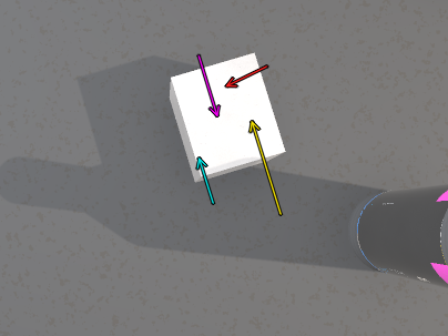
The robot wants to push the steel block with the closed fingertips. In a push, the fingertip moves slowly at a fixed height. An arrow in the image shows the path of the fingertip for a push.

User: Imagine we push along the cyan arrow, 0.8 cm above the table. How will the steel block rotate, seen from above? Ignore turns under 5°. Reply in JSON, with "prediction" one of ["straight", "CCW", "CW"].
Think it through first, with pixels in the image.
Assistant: The push goes from (213, 203) to (199, 158).
In the image, it goes mostly up.
The center of mass is at (222, 122). Projected to the push's height, it's at (219, 126).
The push's line passes left of the center of mass.
Pushing up, left of the center of mass, turns it clockwise.
Answer: {"prediction": "CW"}
